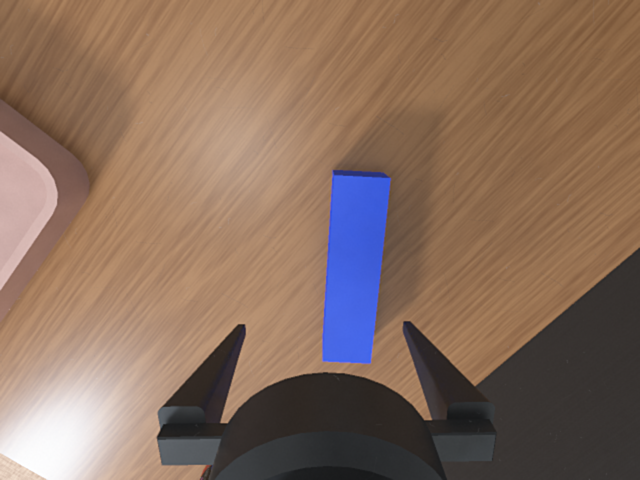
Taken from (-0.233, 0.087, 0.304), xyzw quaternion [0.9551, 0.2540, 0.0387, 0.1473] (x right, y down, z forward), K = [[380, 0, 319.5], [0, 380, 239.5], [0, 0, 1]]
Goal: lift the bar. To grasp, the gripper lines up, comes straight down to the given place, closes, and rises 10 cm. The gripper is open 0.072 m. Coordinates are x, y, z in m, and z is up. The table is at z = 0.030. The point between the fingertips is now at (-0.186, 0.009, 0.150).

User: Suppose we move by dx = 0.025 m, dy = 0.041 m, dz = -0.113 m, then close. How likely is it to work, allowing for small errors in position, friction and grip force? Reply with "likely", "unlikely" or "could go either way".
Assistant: could go either way

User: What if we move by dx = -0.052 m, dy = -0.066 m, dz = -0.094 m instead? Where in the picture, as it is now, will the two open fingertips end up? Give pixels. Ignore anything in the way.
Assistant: (164, 298) and (264, 296)

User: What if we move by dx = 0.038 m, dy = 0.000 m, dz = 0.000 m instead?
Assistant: (317, 363) and (469, 361)

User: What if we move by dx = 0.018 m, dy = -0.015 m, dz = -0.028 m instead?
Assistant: (273, 337) and (405, 335)

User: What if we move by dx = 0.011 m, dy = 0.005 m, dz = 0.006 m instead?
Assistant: (271, 338) and (433, 335)

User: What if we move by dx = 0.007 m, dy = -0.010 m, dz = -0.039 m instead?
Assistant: (261, 311) and (388, 308)

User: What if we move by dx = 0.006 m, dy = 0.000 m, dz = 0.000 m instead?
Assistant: (258, 335) and (414, 332)
